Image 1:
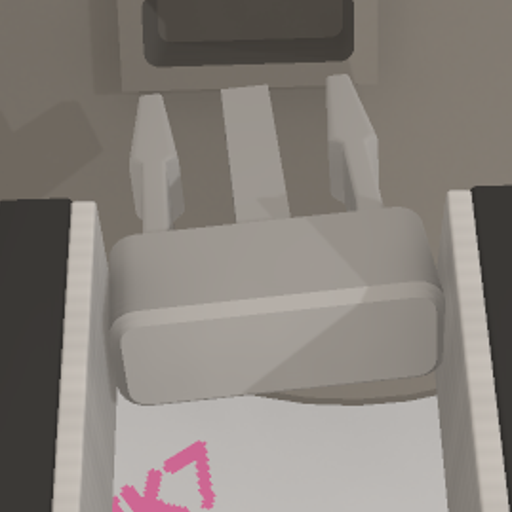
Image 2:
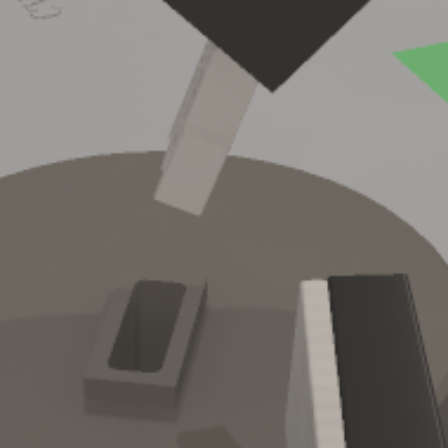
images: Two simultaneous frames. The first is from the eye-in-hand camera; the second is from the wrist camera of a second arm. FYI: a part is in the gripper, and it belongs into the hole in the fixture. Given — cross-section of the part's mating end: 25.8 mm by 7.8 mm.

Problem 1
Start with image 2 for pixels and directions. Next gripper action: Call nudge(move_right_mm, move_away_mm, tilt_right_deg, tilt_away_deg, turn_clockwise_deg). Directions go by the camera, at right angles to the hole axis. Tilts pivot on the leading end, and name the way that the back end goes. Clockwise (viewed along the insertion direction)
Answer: nudge(-6.4, 1.3, -20, 0, 3)
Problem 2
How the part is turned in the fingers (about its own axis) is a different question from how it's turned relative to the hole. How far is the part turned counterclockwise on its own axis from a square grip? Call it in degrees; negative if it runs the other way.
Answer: 3
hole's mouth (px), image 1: (248, 28)
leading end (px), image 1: (246, 116)
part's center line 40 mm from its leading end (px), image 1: (278, 333)
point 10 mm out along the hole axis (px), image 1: (247, 36)
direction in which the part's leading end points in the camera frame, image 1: [-0.07, -0.60, 0.80]
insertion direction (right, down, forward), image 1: [0.01, -0.29, 0.96]
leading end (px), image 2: (184, 173)
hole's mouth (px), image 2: (148, 324)
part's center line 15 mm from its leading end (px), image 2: (218, 93)
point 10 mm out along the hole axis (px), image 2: (147, 276)
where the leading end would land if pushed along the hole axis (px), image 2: (185, 328)
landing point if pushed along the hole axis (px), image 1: (249, 78)
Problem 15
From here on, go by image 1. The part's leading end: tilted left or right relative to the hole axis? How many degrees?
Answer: left, 5°
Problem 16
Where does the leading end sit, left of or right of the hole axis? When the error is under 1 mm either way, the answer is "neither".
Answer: neither
